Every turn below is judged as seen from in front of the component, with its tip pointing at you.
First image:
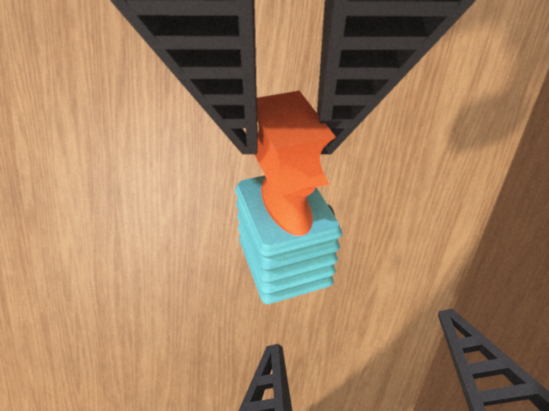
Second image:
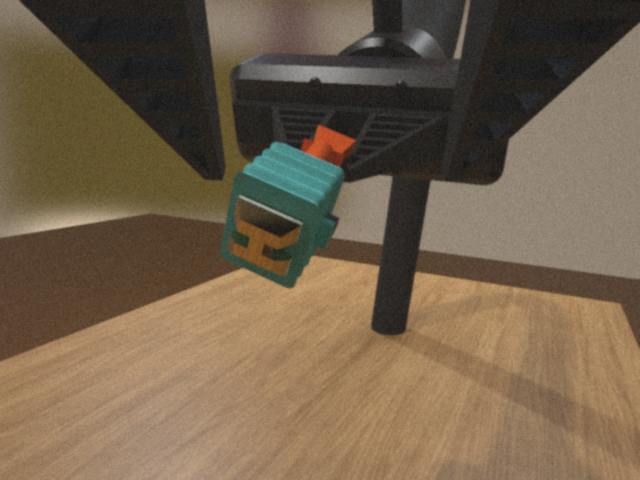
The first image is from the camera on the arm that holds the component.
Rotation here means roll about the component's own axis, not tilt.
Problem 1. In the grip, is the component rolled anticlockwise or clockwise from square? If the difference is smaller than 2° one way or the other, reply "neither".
Clockwise
